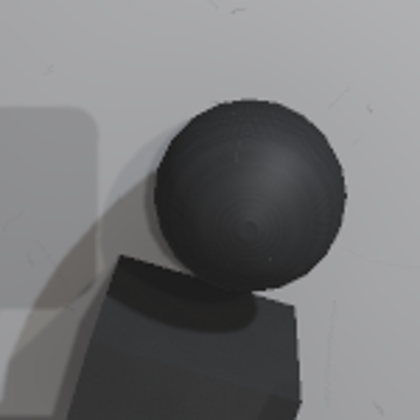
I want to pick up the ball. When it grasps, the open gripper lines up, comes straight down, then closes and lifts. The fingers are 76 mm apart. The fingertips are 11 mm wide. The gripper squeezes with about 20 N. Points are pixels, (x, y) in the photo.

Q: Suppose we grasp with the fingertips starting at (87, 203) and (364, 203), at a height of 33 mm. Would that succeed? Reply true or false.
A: true
